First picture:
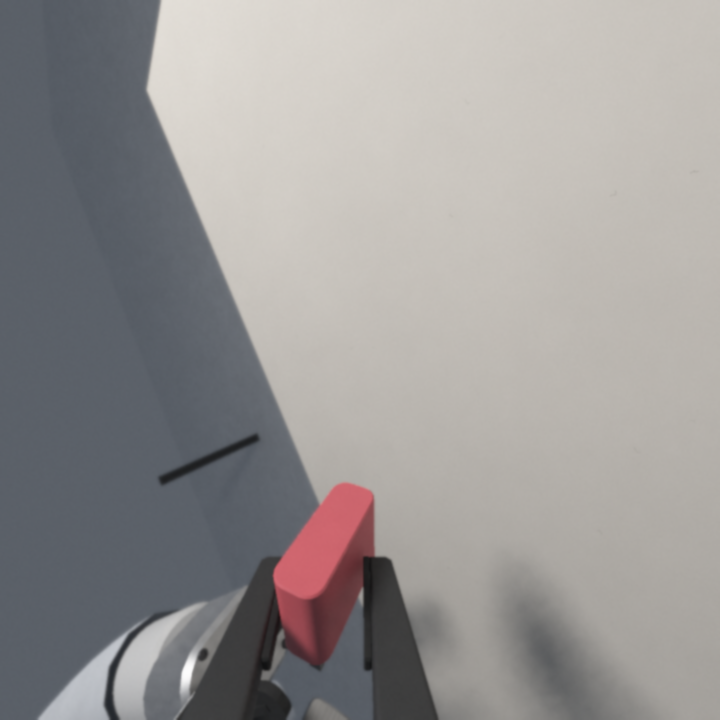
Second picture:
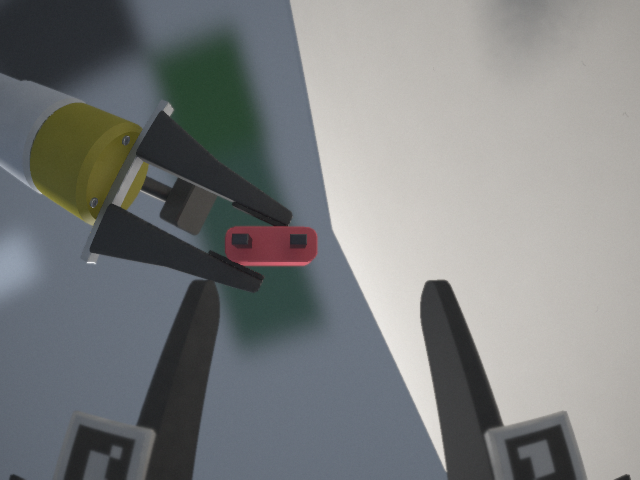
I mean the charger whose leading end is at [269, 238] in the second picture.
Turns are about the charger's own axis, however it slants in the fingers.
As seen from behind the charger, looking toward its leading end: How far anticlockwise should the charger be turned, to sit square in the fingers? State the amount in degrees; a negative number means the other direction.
25
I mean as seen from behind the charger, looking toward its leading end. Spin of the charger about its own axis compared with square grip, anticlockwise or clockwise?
Clockwise
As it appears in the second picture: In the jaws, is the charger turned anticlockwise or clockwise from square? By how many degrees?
Anticlockwise, 25°
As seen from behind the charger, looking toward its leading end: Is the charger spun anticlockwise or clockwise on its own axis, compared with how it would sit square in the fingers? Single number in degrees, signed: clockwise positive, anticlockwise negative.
25
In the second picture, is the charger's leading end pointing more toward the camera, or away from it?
Toward
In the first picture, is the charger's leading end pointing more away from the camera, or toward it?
Away
